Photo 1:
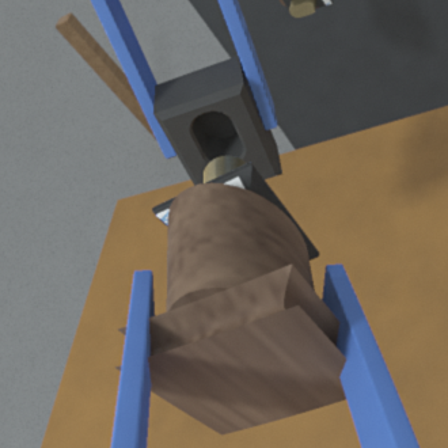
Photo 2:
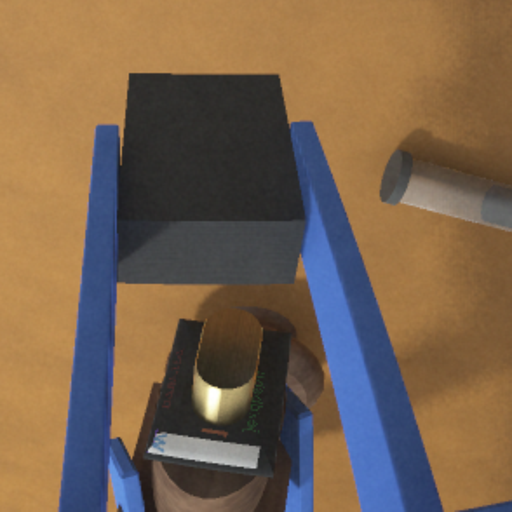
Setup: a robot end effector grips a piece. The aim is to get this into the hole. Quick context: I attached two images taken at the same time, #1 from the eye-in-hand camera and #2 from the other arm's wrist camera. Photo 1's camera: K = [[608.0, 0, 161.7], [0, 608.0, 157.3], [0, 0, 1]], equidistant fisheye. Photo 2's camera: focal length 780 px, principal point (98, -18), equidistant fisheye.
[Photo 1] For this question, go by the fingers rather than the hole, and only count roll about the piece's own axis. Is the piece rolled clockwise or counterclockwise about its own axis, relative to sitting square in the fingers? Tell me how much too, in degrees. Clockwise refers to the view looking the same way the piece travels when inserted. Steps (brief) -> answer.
Across its leading end, its midline runs from (216, 191) to (254, 173)
Square in the fingers, that would run from (213, 183) to (257, 182)
So it's rolled about 32° counterclockwise
=> counterclockwise, 32°
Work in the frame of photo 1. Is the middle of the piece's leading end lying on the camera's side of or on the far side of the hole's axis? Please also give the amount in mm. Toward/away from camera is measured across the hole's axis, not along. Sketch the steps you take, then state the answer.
Photo 1: leading end at (235, 182), hole at (218, 140)
Photo 2: leading end at (229, 347), hole at (206, 225)
Let g be the gap along the axis, d the offset away from photo 1's camera, and s the offset to the right in photo 1
s ≈ 4.3 mm
In photo 1 it looks 13.1 mm out along the axis: 0.64 g + 0.76 d - 0.01 s = 13.1
In photo 2 it looks 28.0 mm out along the axis: 0.7 g - 0.67 d - 0.25 s = 28.0
Solving: g = 32.2 mm, d = -9.8 mm
=> camera's side, 9.8 mm
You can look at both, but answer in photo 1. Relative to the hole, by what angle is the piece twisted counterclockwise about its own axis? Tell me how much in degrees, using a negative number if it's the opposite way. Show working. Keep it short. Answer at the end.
Across its leading end, its midline runs from (216, 191) to (254, 173)
Matched to the hole, that would run from (215, 188) to (256, 176)
So it's rolled about 10° counterclockwise
=> 10
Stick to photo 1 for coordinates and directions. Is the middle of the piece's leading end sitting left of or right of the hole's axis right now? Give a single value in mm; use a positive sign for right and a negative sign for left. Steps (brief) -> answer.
Leading end at (235, 182), hole at (218, 140)
Gap along the axis ≈ 32.0 mm
Pushed straight in, it lands at (228, 117)
Its miss has a component of 12.5 px right
Scale that way ≈ 2.88 px/mm
Offset = 12.5 / 2.88 = 4.3 mm
=> 4.3
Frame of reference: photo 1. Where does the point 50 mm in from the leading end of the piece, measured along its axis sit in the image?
(248, 322)
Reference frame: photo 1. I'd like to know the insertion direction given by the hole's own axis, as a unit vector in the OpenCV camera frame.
[0.02, -0.66, 0.75]
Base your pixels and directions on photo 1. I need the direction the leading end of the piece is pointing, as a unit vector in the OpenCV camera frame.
[0.02, -0.66, 0.75]
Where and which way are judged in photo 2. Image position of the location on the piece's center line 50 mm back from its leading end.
(214, 449)
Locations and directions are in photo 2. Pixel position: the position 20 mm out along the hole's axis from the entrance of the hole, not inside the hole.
(201, 287)
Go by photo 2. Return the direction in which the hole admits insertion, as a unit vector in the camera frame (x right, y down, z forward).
[-0.04, -0.89, -0.46]
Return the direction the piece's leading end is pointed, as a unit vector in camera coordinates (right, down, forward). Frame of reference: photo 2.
[-0.04, -0.89, -0.46]
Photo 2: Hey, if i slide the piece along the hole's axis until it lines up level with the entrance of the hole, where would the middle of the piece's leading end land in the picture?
(241, 254)
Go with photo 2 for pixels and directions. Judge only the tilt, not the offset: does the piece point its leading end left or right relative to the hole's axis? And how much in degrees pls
0°
